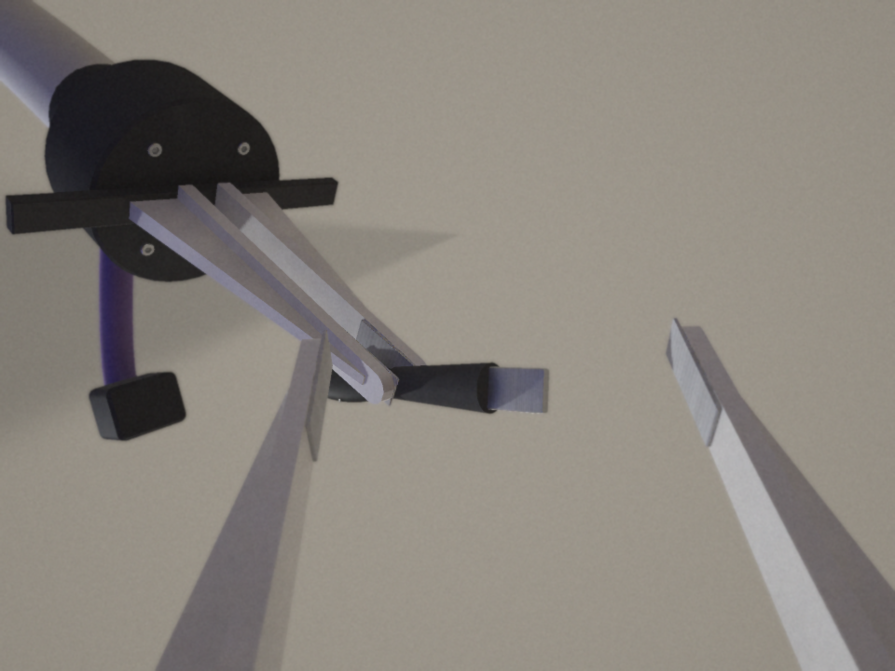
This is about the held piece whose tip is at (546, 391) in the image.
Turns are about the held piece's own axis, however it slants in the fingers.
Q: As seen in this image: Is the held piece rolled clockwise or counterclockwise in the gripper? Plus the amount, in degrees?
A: 17 degrees clockwise

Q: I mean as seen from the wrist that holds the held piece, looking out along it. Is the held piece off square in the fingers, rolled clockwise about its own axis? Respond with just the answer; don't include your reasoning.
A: no

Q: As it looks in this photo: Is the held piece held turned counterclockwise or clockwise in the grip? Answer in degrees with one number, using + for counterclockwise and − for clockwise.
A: -17

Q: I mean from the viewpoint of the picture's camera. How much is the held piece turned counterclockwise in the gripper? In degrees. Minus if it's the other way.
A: -17
